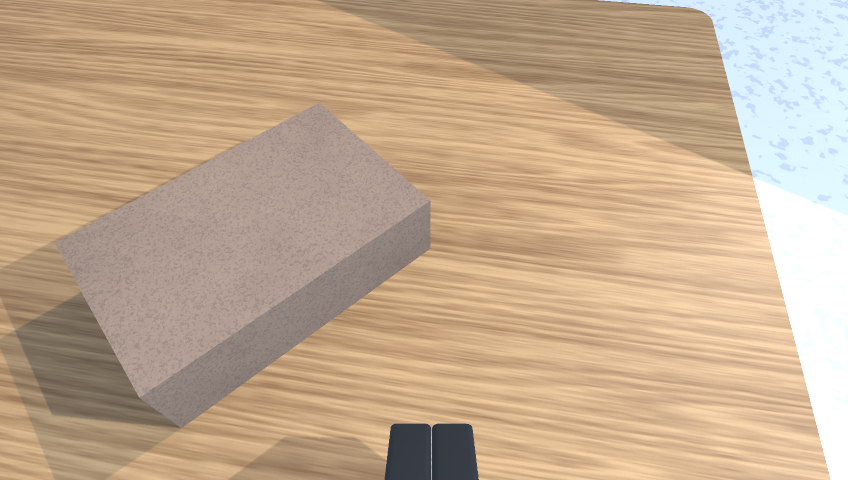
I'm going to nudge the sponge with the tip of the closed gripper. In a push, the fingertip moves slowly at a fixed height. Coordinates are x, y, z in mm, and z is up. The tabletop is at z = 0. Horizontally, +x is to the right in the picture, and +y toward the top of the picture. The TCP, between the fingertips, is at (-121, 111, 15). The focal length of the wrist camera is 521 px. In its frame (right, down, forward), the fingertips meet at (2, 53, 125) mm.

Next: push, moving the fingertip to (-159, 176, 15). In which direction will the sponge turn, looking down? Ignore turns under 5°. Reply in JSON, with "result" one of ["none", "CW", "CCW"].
{"result": "CCW"}

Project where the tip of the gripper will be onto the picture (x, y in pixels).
(306, 238)

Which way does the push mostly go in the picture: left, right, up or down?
up

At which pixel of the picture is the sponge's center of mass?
(258, 245)

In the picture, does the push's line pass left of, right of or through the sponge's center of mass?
Right of it

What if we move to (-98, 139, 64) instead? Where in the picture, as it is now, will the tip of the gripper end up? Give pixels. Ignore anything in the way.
(547, 246)
